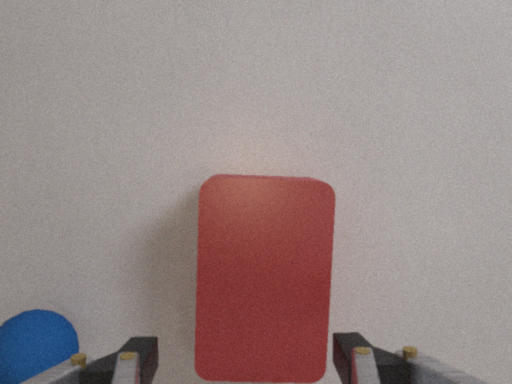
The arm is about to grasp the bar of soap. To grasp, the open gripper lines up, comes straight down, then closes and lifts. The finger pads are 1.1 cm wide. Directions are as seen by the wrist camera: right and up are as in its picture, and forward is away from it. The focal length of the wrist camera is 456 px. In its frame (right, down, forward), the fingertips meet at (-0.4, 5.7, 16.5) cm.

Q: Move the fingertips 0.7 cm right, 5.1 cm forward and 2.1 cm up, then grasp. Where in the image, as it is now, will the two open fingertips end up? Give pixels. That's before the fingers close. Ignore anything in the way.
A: (195, 268) and (328, 266)

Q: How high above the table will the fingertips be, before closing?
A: 0.6 cm

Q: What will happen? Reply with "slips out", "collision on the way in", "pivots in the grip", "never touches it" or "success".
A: success

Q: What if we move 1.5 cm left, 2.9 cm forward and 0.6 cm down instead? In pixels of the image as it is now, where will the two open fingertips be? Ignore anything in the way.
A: (137, 343) and (286, 339)

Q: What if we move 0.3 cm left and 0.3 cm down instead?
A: (150, 360) and (325, 356)

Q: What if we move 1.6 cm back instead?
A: (148, 368) and (340, 364)

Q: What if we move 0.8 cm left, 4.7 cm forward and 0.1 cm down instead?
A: (163, 318) and (298, 316)
